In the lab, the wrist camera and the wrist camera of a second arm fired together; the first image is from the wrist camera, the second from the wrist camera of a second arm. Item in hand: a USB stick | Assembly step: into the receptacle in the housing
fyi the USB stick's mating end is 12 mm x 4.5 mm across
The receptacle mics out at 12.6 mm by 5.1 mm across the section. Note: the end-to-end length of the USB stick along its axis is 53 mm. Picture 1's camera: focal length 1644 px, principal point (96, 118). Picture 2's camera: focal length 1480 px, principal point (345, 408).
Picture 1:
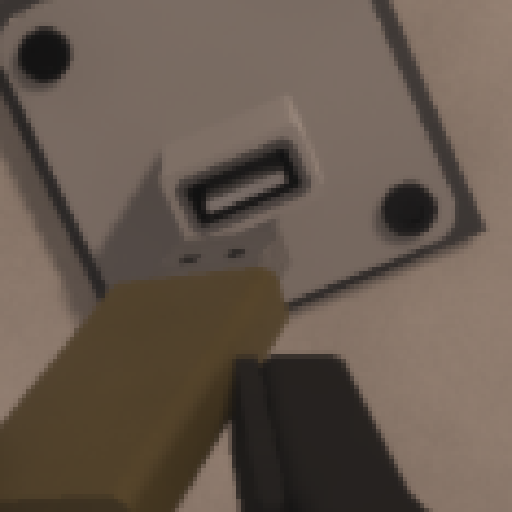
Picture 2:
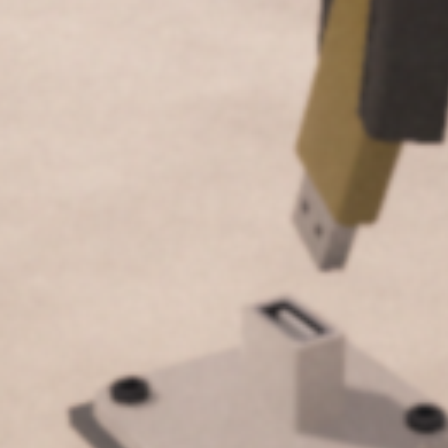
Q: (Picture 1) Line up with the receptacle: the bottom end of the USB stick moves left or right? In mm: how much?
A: right, 1.4 mm

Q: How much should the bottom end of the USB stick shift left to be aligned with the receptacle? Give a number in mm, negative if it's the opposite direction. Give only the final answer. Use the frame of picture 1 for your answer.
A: -1.4

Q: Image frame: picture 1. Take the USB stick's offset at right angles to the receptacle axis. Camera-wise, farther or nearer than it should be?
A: Farther

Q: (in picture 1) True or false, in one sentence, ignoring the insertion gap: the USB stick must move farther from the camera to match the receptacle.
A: False, it must not move farther from the camera.

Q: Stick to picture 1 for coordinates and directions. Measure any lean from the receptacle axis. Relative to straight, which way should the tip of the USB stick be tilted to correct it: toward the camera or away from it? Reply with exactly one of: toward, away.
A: away

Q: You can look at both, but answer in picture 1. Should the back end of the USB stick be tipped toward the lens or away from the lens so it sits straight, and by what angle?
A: Toward the lens, 8°

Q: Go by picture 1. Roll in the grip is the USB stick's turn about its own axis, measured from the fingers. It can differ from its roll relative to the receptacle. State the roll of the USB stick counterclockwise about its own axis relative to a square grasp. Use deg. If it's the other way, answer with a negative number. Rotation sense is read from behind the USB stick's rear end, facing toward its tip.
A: +18

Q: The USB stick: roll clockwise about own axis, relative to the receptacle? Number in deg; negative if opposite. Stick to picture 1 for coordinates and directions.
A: +8

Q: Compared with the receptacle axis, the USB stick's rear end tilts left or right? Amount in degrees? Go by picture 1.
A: left, 20°

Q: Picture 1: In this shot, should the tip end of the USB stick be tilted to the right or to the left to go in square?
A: It should be tilted to the left.
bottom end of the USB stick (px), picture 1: (234, 252)
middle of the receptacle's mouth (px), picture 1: (242, 187)
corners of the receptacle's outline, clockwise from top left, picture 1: (183, 188), (285, 145), (302, 186), (201, 228)
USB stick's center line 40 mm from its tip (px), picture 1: (93, 452)
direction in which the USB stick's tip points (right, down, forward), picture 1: [0.38, -0.36, 0.85]
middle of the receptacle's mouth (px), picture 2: (292, 319)
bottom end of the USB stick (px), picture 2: (317, 245)
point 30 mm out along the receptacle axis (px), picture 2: (292, 139)
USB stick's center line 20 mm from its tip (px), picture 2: (347, 143)
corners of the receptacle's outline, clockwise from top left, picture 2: (258, 308), (285, 300), (328, 331), (300, 339)
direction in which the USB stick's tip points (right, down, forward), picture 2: [-0.23, 0.65, 0.72]
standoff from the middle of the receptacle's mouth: 13.2 mm
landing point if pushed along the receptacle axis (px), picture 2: (316, 321)
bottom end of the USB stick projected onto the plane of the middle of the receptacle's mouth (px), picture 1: (232, 217)
